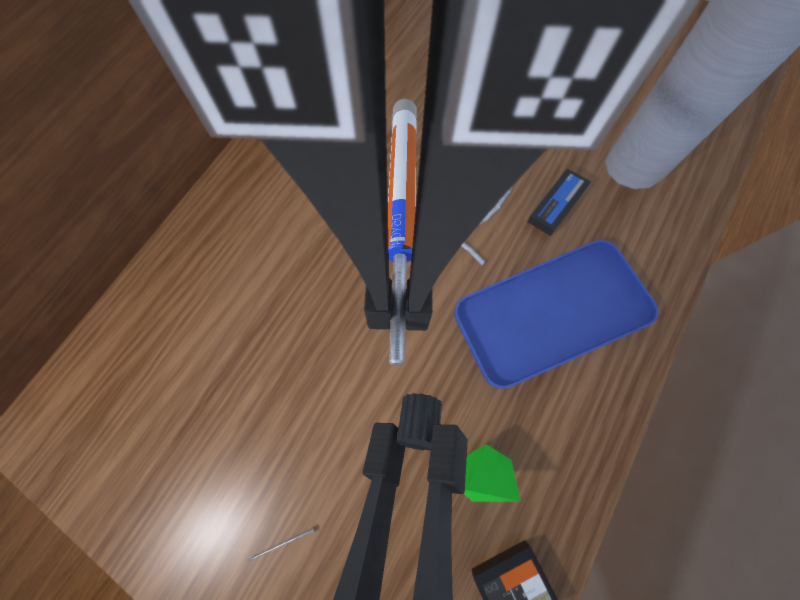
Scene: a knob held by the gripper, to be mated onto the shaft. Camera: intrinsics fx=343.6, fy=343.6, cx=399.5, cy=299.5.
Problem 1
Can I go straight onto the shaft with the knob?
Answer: Not yet. Tilt the knob's tail end 6.8° to the right and 7.1° further from the camera, pivoting on its leading end. Shift the knob 9.2 mm to the left and 23.3 mm nearer to the camera. Then guide it straight on.
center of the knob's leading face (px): (422, 400)
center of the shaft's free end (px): (396, 364)
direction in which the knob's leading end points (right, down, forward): [0.15, -0.80, 0.58]
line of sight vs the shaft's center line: 71.7°
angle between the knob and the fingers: 4.0°
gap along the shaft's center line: 6.4 mm
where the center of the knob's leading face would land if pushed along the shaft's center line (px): (422, 384)
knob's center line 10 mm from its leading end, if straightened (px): (422, 428)
